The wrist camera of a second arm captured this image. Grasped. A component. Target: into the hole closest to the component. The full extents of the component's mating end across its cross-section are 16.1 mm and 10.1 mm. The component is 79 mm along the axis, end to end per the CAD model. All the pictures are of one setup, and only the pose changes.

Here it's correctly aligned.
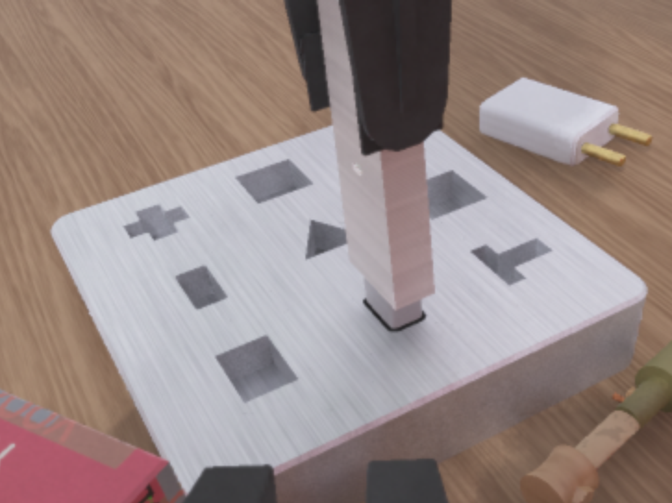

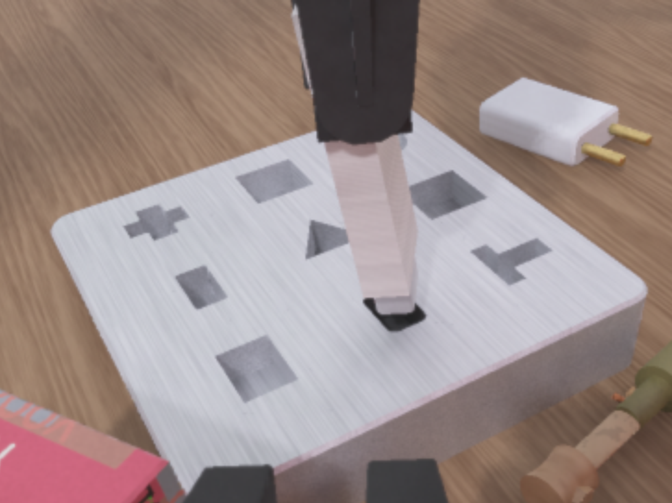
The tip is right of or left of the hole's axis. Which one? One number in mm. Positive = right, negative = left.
1.6

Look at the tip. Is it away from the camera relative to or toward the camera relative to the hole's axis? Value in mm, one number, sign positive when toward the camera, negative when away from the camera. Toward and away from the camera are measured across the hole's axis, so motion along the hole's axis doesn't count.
-0.6
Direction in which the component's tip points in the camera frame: [0.16, 0.60, 0.78]
